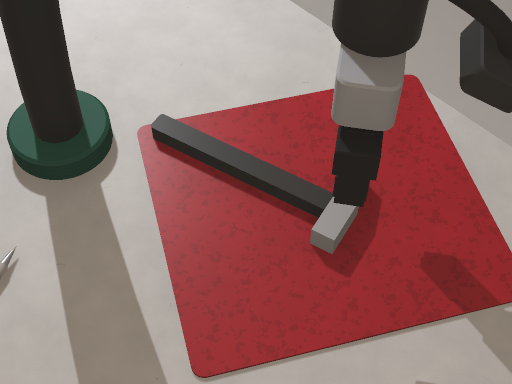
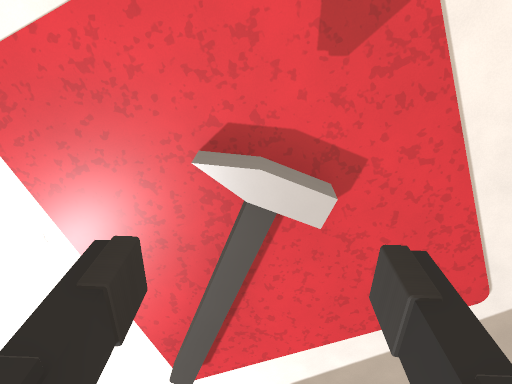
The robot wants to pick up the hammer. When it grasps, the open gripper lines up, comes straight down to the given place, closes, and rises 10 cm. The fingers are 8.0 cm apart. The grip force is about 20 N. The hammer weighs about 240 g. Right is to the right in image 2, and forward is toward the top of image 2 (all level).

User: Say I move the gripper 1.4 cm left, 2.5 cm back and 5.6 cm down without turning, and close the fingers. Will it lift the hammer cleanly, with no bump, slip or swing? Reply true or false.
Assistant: false

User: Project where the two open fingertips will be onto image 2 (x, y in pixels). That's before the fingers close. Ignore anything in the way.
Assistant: (161, 234) and (308, 239)
